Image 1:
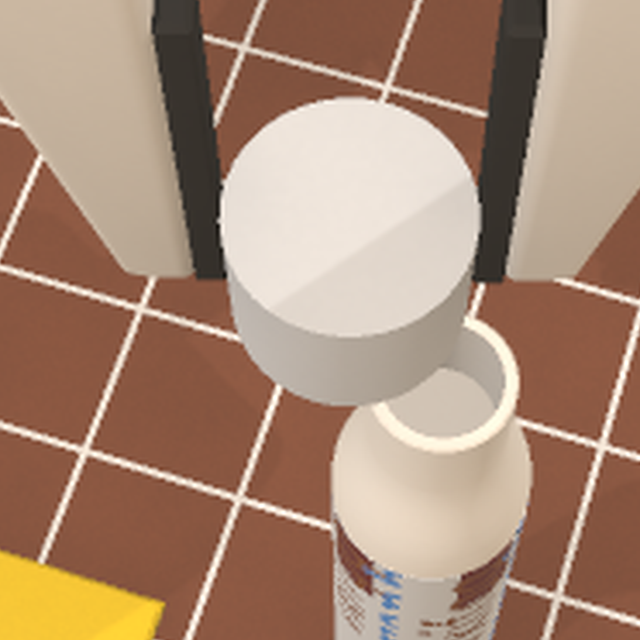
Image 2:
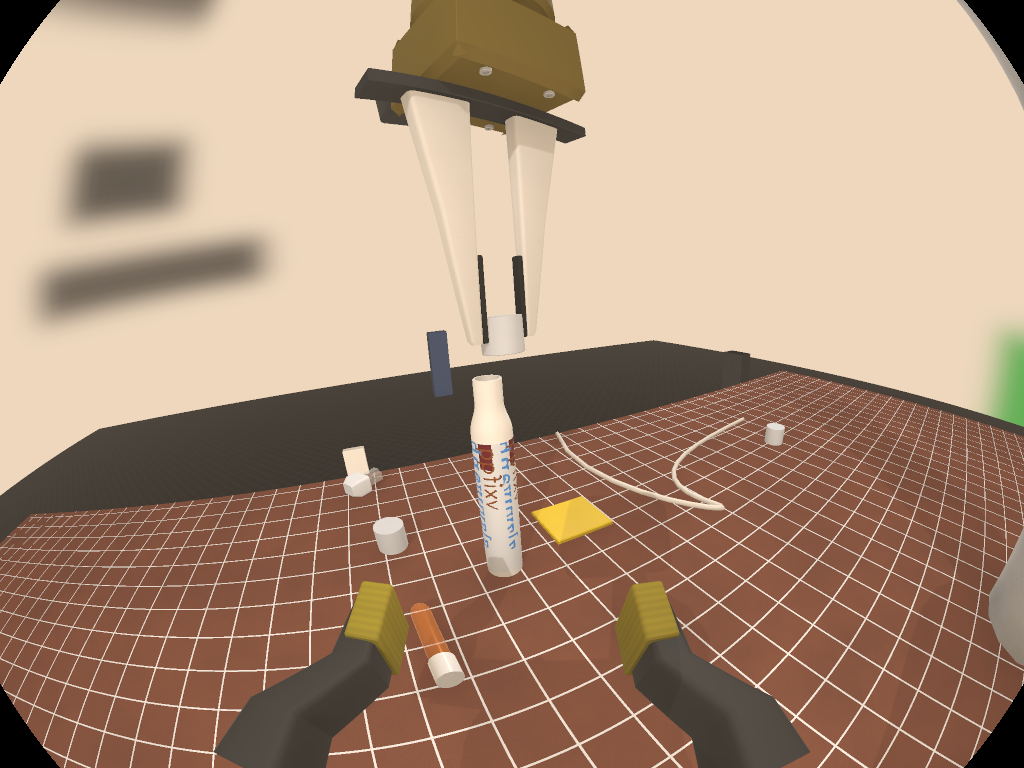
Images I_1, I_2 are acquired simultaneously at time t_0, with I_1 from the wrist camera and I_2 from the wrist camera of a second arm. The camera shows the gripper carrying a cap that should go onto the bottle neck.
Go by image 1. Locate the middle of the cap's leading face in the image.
(349, 296)

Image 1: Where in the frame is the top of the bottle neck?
(442, 379)

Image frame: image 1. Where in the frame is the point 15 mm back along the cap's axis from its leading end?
(349, 219)

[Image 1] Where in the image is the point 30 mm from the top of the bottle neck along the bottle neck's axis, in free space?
(461, 219)

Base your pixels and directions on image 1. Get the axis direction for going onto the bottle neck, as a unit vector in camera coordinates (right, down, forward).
[0.02, 0.37, 0.93]

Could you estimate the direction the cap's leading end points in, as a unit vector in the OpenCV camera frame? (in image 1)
[0.02, 0.33, 0.94]

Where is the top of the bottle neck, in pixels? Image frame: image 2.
(486, 378)

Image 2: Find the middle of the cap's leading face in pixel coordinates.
(503, 352)

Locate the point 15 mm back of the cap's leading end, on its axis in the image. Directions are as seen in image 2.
(500, 318)

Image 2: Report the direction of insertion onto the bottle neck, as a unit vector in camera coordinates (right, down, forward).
[0.07, 0.97, 0.24]

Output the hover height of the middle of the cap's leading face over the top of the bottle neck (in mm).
10.2 mm

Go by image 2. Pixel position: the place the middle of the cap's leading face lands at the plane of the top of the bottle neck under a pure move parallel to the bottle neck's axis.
(505, 375)

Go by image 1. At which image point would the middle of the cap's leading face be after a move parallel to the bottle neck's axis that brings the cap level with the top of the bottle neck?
(349, 345)

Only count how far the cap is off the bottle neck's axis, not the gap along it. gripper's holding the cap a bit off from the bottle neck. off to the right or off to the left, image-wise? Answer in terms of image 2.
to the right

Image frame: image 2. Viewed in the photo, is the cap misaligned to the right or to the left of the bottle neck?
Right

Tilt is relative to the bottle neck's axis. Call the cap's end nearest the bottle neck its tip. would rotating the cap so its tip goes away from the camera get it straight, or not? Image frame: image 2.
yes

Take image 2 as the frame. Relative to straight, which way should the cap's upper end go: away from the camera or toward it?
Its upper end should go toward the camera.

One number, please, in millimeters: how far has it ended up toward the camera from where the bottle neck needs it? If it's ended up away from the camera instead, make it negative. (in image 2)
-2.3 mm

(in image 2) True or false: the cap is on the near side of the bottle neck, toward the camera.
False

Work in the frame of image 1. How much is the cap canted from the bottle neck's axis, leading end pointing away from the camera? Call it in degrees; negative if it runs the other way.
3

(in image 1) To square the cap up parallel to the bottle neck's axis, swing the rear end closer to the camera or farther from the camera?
farther
